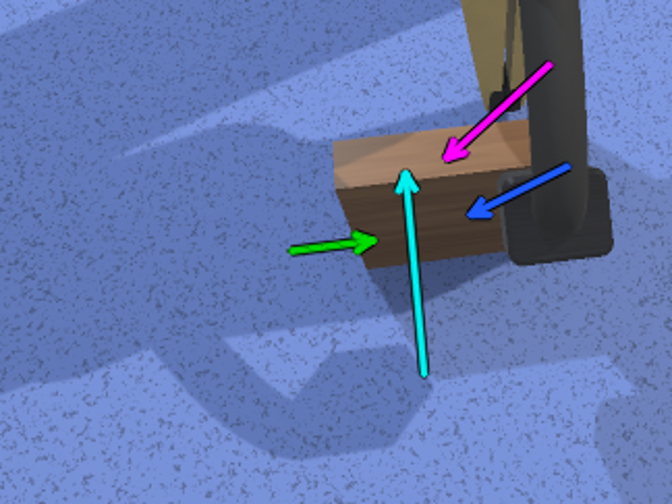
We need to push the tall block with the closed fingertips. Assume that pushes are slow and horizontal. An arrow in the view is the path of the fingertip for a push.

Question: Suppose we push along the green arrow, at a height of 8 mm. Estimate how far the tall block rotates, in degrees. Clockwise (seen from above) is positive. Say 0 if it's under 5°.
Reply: 0
